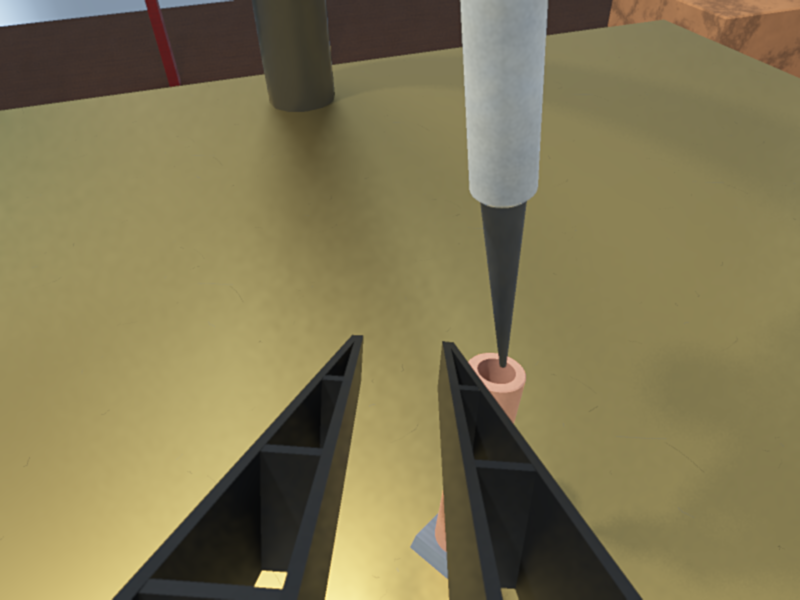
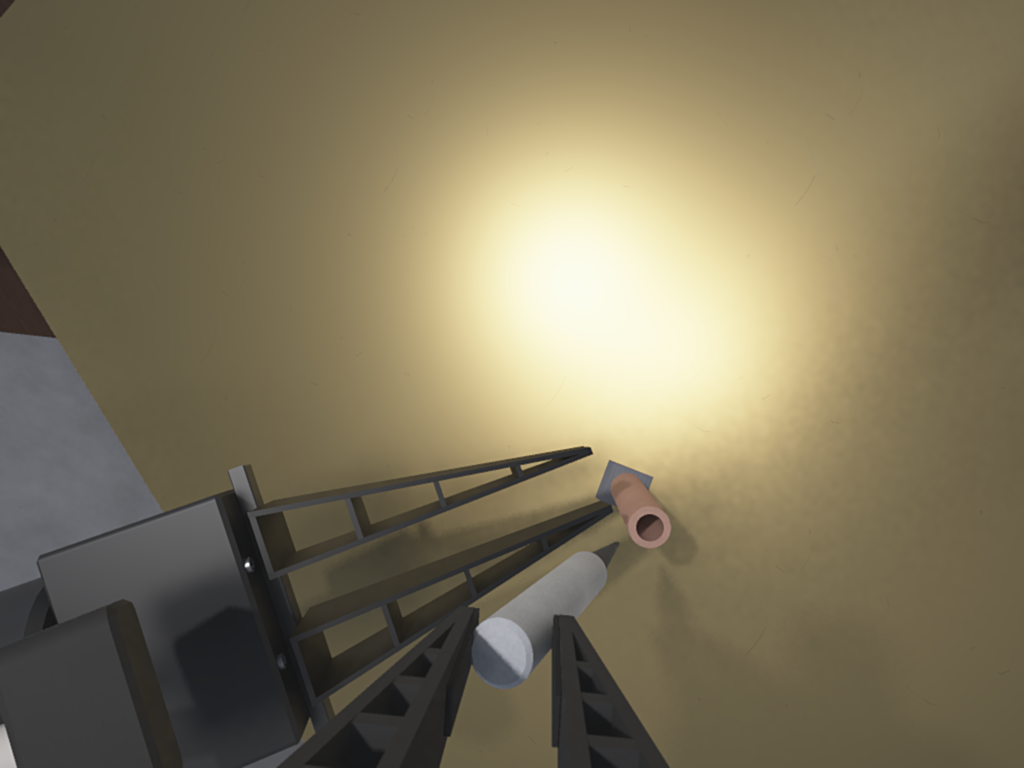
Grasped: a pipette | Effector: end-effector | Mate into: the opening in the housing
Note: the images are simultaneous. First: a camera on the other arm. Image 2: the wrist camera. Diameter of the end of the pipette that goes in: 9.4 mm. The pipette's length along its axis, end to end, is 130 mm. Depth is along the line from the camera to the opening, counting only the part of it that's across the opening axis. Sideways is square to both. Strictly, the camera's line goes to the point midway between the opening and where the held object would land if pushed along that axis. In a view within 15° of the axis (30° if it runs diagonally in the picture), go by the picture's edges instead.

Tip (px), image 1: (503, 365)
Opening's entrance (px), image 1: (496, 370)
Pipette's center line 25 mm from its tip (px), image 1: (503, 297)
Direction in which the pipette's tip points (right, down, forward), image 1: [0.12, 0.70, 0.71]
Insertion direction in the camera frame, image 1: [-0.09, 0.83, 0.55]
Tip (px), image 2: (617, 543)
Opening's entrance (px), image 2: (649, 527)
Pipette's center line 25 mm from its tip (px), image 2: (605, 555)
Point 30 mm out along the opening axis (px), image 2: (662, 549)
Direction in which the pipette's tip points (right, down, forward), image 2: [0.34, 0.09, 0.94]
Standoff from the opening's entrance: 15 mm
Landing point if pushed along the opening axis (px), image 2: (613, 533)
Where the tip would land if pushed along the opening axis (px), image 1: (493, 405)

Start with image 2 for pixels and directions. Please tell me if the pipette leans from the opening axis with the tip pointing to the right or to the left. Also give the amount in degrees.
11 degrees right

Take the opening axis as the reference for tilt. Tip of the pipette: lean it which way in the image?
Left

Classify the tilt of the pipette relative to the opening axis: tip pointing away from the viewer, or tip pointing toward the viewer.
Away

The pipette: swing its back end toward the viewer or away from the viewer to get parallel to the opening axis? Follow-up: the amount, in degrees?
13 degrees away

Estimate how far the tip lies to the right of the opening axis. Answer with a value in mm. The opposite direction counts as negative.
-15

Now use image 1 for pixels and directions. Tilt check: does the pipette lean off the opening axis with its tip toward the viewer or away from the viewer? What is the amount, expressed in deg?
15 degrees away

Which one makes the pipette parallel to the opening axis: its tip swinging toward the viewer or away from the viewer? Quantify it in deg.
15 degrees toward

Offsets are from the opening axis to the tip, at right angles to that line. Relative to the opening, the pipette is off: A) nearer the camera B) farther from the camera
A
